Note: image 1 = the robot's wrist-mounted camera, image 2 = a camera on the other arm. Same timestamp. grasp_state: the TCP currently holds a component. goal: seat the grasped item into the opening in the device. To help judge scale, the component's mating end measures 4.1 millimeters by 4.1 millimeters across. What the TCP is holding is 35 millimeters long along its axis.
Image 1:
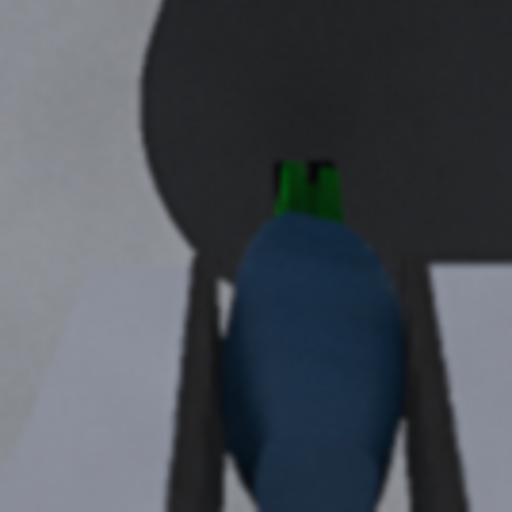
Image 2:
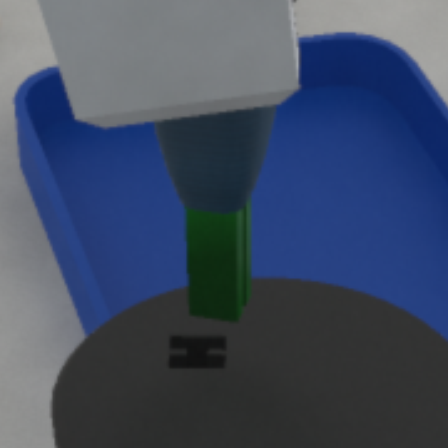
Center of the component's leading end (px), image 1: [307, 190]
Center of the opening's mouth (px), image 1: [304, 191]
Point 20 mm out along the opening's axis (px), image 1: [307, 323]
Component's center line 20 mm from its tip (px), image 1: [311, 329]
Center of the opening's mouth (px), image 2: [197, 351]
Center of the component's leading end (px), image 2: [220, 306]
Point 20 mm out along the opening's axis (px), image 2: [189, 123]
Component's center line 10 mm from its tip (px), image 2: [218, 193]
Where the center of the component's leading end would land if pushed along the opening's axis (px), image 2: [221, 353]
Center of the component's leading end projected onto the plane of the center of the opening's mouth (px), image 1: [306, 165]

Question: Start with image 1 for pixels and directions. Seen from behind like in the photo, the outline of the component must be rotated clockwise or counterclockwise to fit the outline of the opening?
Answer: counterclockwise

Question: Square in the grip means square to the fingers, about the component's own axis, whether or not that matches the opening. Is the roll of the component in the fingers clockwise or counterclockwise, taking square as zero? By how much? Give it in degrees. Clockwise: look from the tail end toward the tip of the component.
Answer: 13° clockwise

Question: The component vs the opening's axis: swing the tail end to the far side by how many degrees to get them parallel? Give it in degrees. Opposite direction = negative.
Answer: 0

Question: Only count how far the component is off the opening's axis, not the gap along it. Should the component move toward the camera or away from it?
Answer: away

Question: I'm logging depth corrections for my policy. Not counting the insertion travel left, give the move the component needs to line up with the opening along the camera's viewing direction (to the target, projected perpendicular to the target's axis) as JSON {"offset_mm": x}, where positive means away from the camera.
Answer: {"offset_mm": 2}

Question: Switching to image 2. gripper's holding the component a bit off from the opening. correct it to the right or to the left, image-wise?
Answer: to the left

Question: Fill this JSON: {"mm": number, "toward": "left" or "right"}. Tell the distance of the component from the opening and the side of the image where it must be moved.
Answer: {"mm": 2, "toward": "left"}

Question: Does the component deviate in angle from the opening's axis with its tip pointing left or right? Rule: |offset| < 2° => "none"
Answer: none

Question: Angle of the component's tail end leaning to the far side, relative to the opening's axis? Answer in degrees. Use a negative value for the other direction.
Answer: 0
